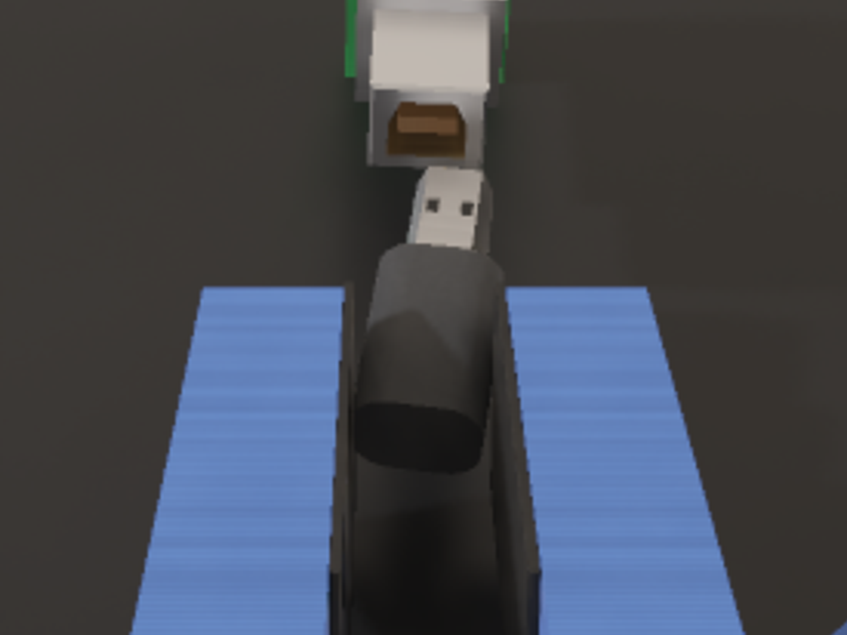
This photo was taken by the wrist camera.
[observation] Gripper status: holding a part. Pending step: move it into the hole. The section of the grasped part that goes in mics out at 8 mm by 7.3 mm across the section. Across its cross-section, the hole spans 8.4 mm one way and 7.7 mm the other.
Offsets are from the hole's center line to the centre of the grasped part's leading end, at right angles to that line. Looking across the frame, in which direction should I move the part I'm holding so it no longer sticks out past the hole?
To the left.
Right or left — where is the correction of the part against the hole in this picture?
Left
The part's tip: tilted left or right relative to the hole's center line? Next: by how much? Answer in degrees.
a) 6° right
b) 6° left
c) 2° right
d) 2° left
a
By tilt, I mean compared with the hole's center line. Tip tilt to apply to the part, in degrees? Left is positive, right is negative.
+6°
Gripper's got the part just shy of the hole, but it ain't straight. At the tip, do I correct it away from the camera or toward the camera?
Away
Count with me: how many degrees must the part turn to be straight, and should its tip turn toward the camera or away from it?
3 degrees, away from the camera.
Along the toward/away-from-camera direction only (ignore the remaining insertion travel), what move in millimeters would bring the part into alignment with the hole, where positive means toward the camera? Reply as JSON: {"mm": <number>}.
{"mm": 4.8}
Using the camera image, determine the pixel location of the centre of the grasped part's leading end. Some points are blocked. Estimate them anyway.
[455, 190]
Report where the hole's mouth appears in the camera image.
[427, 130]
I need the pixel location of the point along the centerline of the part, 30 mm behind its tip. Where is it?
[418, 426]
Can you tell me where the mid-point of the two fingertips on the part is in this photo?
[423, 385]
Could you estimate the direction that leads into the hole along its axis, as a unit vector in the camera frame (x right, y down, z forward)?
[0.03, -0.63, 0.78]
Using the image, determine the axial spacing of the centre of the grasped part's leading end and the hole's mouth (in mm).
4.0 mm
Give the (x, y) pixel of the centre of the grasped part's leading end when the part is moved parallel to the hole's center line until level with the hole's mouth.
[455, 164]
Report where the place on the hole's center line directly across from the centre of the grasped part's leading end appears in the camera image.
[426, 156]
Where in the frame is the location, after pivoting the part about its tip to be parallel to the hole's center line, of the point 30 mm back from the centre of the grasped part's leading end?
[454, 417]
